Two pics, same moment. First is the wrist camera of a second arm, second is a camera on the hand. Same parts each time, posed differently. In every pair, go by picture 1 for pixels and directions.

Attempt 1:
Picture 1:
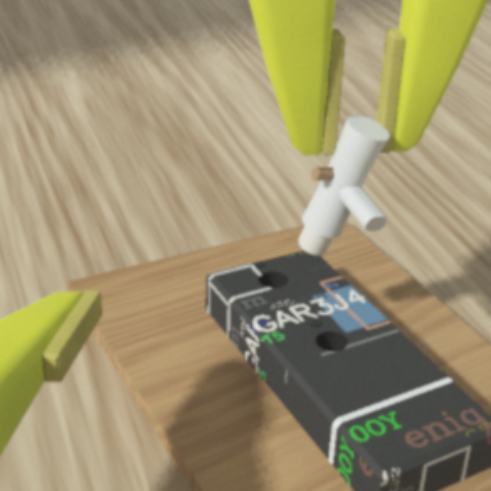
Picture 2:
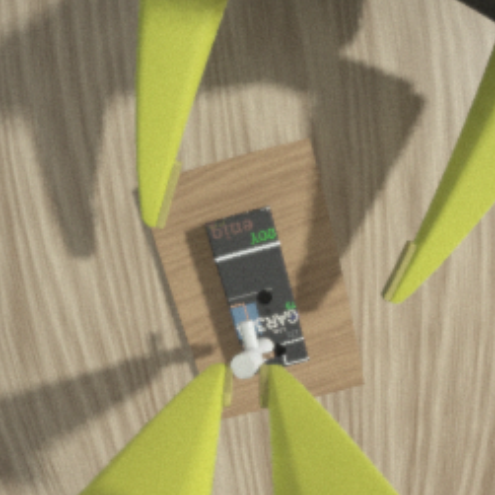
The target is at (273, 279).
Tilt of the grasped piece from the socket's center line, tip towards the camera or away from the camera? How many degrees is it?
2° away
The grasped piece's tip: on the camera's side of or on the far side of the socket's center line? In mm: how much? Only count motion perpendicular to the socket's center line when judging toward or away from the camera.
4.6 mm to the camera's side
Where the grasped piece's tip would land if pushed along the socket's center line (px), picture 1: (308, 295)

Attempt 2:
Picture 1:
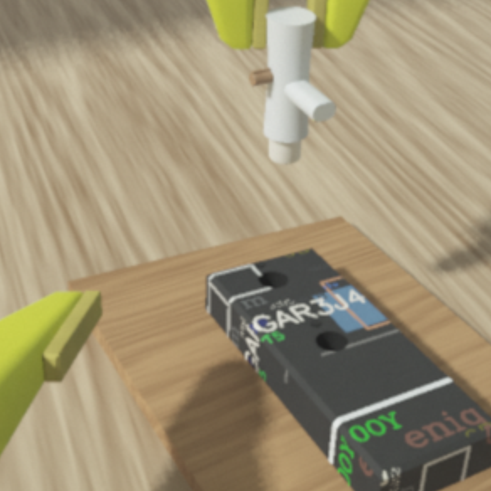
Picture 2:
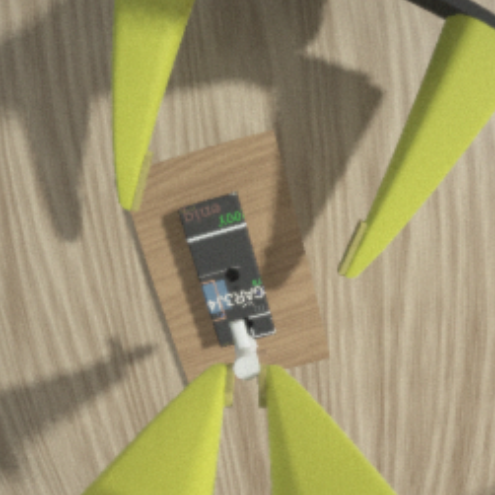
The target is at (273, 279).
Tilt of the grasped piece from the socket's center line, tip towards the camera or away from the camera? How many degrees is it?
4° away
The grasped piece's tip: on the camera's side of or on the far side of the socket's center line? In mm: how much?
3.1 mm to the camera's side
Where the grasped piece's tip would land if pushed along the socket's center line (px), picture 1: (277, 288)
